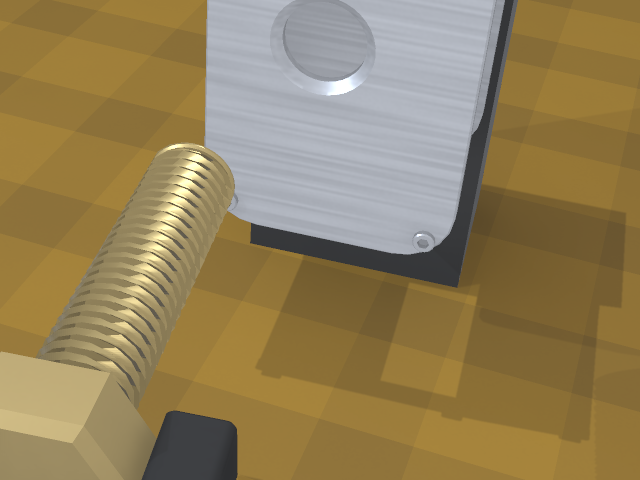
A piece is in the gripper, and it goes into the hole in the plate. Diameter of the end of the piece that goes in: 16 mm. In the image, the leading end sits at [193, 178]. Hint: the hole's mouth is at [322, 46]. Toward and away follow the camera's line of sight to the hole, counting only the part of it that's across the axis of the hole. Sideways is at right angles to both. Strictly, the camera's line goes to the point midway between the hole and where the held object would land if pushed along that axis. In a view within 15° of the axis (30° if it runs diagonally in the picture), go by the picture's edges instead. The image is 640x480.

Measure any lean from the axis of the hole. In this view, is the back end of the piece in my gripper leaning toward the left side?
No
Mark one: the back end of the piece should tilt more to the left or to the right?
left
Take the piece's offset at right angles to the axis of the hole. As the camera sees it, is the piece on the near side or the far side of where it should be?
the far side
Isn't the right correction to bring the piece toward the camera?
Yes
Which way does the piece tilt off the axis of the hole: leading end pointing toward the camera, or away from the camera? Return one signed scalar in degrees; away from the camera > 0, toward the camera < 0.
1
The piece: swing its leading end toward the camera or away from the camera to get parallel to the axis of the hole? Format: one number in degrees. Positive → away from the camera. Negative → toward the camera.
-1
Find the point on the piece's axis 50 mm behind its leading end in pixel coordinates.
[93, 369]
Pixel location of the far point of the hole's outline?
[302, 79]
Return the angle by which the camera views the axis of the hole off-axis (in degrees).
30°
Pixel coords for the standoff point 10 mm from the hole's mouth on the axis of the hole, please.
[309, 71]
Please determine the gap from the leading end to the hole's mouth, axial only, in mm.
31.2 mm
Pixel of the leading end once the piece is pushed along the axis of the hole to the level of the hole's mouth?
[245, 94]
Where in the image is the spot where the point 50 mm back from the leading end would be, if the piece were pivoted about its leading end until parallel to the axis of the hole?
[76, 367]
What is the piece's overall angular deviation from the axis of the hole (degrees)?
3°
